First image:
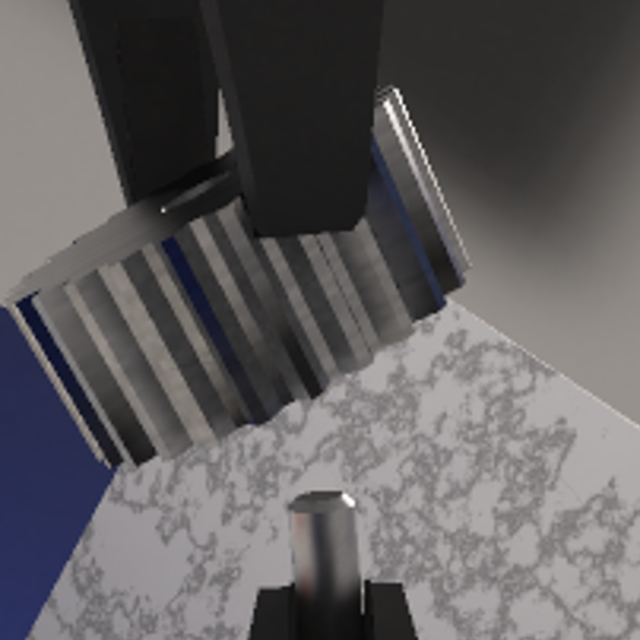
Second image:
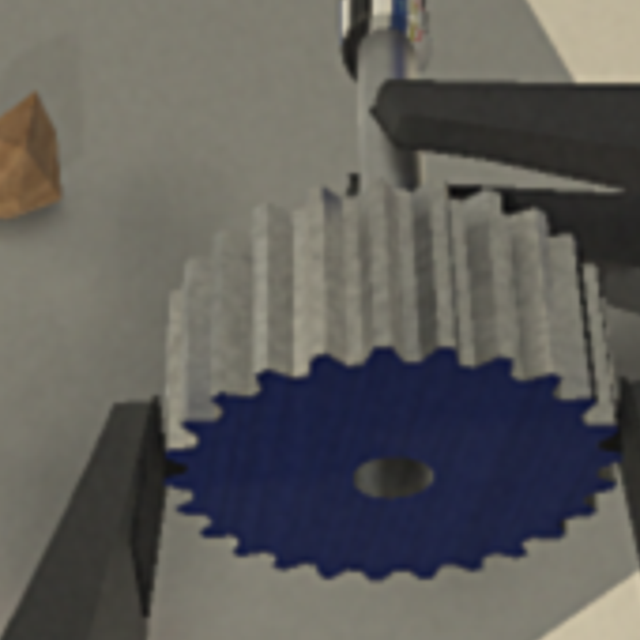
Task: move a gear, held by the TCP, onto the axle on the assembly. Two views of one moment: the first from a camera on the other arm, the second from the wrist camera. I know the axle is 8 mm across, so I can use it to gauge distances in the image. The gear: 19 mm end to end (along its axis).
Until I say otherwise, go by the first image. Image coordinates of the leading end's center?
[278, 356]

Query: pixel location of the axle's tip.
[320, 495]

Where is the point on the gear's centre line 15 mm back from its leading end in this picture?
[215, 231]

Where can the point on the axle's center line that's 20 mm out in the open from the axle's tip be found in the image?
[304, 318]

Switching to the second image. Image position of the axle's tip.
[395, 225]

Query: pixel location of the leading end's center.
[386, 322]

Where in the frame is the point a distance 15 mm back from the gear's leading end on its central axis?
[391, 440]

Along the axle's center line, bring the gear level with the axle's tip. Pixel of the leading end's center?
[383, 249]

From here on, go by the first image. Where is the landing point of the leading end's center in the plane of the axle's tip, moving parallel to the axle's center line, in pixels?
[291, 497]

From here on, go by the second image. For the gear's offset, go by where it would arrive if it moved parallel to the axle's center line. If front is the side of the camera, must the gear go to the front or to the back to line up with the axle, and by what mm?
To the front, 3.0 mm.

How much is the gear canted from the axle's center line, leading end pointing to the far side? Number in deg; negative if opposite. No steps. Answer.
-23

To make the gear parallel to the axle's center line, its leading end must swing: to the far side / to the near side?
far side

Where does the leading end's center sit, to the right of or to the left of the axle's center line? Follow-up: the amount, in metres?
left, 0.0015 m

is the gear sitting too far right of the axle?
no
